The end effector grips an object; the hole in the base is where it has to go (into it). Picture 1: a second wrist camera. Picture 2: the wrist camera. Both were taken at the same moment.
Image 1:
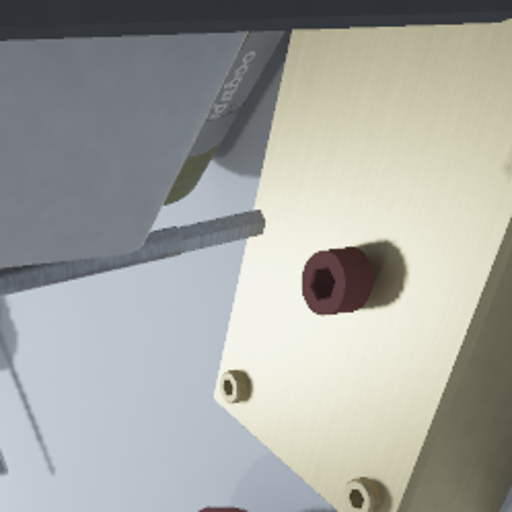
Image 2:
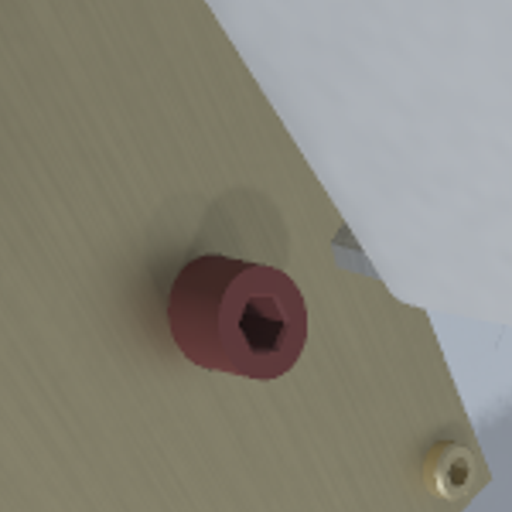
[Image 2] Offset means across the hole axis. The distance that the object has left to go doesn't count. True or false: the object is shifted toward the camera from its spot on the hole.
True

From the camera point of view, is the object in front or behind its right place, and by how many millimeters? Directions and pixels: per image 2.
In front, 6 mm

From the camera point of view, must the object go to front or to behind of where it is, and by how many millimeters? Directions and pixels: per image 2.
To behind, 6 mm

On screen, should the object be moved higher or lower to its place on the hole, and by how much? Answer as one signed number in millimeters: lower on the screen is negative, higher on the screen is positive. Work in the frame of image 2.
-6 mm

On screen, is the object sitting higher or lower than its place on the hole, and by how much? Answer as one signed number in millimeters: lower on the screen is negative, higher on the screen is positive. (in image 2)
+6 mm

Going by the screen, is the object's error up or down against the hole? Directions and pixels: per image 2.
The error is up on the screen.
